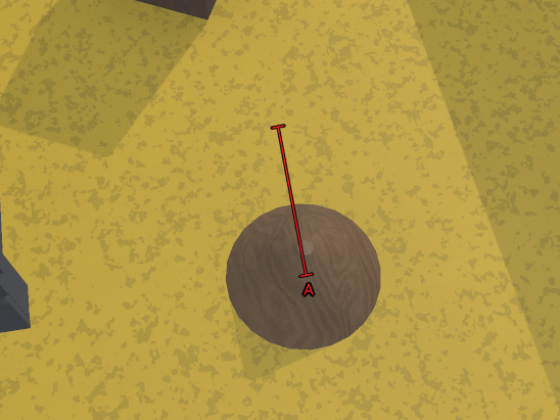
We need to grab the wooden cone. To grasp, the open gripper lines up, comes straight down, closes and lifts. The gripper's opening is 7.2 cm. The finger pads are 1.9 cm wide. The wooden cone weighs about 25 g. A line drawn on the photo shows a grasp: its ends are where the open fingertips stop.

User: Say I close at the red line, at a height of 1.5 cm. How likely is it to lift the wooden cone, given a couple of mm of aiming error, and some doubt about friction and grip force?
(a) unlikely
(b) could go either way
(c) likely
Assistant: a
